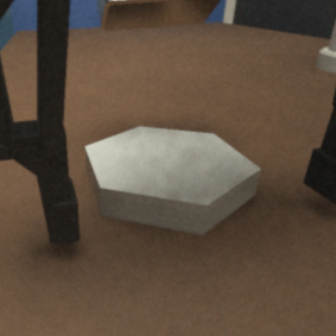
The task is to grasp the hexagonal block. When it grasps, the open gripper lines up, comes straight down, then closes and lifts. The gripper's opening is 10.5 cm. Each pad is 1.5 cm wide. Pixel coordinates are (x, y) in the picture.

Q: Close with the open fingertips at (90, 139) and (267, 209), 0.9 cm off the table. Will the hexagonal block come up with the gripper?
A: Yes.
